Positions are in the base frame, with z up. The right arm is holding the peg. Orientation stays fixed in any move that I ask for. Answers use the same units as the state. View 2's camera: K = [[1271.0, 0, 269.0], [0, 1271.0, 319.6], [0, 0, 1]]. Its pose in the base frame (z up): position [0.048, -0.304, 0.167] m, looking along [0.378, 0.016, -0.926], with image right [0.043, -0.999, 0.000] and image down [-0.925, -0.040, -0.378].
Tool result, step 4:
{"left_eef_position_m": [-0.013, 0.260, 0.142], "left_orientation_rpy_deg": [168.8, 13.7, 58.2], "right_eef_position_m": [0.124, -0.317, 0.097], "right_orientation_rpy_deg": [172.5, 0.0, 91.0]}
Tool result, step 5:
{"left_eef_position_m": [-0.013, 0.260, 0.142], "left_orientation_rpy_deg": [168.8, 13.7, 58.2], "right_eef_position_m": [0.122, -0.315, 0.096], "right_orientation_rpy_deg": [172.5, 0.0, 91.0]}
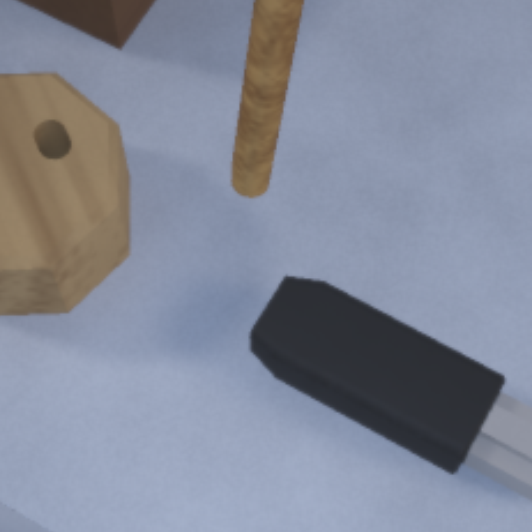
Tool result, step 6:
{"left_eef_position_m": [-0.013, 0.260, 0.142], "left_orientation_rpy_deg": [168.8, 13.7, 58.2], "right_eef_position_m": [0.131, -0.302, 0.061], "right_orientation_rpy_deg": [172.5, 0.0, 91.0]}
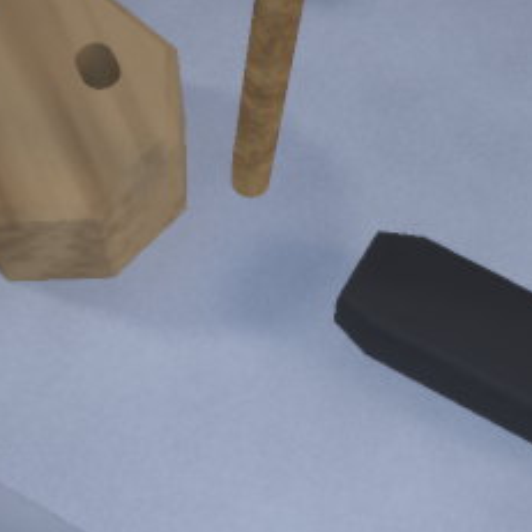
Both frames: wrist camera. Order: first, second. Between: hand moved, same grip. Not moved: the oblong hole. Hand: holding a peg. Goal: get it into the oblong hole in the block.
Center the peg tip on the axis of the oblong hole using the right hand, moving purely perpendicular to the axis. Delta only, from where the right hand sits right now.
[0.018, 0.022, 0.000]
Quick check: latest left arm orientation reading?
[168.8, 13.7, 58.2]
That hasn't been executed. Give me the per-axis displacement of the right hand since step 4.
[0.007, 0.015, -0.036]
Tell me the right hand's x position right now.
0.131
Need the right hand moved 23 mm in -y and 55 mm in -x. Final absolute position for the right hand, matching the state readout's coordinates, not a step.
[0.076, -0.325, 0.061]
